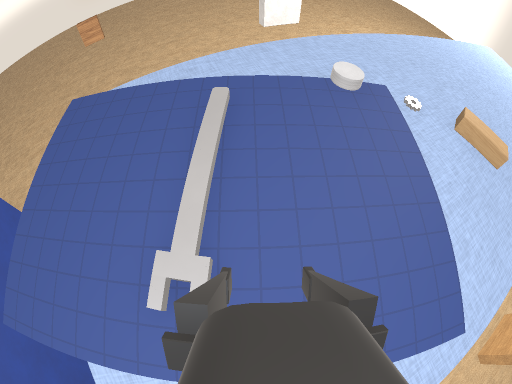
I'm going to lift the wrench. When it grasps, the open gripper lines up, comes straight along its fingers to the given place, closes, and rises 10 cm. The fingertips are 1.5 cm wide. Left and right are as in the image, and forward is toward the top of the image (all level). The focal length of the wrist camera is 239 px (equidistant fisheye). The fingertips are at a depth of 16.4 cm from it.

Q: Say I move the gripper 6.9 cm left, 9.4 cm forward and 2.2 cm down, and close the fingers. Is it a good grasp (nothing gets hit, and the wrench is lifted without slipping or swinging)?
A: No

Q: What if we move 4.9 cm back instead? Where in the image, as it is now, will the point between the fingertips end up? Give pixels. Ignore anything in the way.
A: (267, 345)

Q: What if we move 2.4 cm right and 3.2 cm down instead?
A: (293, 282)
